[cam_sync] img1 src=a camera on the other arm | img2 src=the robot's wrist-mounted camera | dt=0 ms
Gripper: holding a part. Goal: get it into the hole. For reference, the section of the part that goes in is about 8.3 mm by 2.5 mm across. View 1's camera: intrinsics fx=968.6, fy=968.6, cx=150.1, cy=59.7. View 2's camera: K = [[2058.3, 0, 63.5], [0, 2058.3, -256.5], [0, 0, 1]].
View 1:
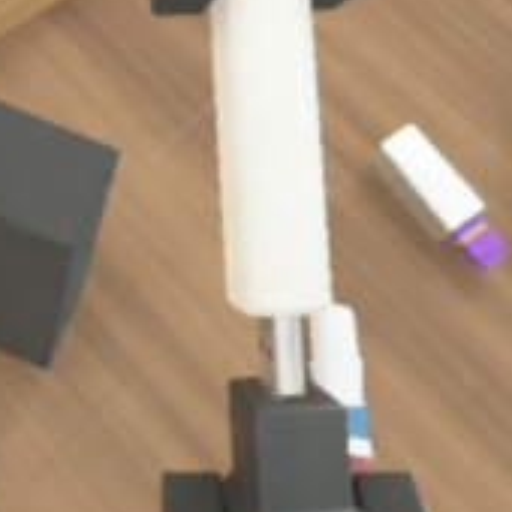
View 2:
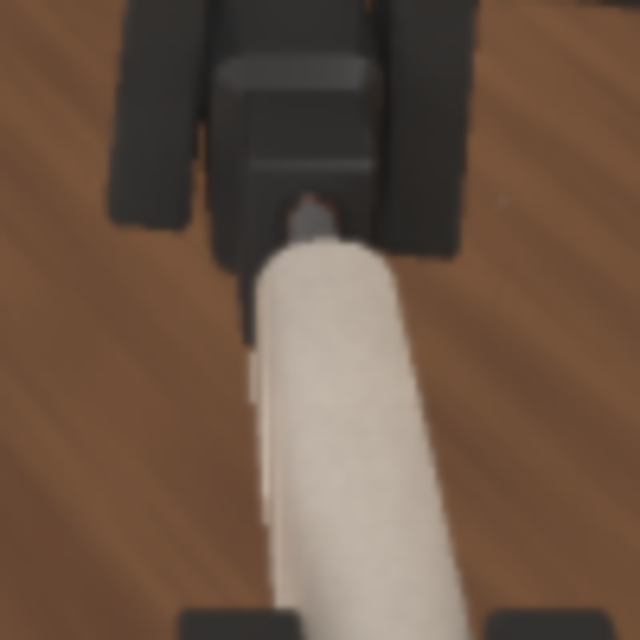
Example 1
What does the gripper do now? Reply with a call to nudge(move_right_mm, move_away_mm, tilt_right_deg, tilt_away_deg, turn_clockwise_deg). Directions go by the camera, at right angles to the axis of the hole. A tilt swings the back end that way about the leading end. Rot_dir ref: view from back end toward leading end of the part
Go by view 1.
nudge(0.0, 0.0, 0, 0, 0)
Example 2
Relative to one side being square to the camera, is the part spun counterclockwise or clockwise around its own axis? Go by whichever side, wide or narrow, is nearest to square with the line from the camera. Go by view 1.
counterclockwise
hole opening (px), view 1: [282, 389]
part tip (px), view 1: [282, 387]
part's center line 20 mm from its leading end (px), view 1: [267, 157]
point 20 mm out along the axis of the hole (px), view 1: [267, 158]
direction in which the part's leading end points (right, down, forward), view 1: [0.05, 0.99, -0.12]
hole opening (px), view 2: [309, 259]
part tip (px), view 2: [309, 260]
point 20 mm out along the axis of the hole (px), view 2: [347, 498]
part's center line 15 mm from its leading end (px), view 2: [337, 433]
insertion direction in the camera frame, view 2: [0.02, -0.37, 0.93]
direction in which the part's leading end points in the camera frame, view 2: [0.02, -0.37, 0.93]
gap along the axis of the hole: 0.2 mm
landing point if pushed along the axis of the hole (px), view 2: [309, 259]
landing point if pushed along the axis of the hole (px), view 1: [282, 389]
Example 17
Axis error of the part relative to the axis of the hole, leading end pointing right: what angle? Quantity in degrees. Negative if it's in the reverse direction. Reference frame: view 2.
0
